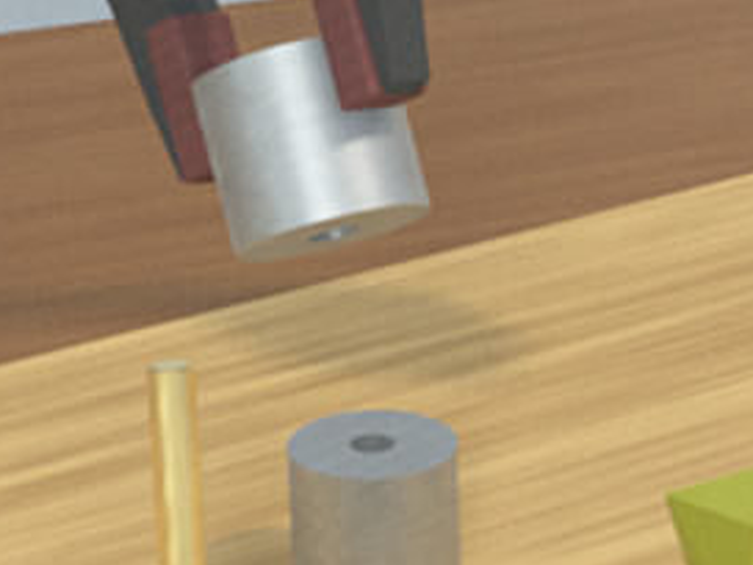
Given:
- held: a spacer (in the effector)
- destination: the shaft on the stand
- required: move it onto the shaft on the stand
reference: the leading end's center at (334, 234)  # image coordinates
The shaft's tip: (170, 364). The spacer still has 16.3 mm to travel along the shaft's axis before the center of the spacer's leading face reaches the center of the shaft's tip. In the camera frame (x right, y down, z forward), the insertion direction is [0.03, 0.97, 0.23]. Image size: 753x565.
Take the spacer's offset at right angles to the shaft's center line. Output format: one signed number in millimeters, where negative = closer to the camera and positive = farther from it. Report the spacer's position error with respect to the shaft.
-6

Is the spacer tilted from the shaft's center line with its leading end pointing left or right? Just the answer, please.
Right

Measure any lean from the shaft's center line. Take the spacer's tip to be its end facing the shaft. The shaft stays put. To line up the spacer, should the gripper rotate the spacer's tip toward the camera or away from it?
Rotate the tip 17° away from the camera.

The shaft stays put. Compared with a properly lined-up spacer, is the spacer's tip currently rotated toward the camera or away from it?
The tip is rotated 17° toward the camera.

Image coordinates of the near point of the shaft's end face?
(170, 368)

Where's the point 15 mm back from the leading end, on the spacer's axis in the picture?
(303, 116)

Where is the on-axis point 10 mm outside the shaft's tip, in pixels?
(165, 285)

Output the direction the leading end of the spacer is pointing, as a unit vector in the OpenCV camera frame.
[0.26, 0.97, -0.04]

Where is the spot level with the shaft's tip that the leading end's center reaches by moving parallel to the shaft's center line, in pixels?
(340, 364)
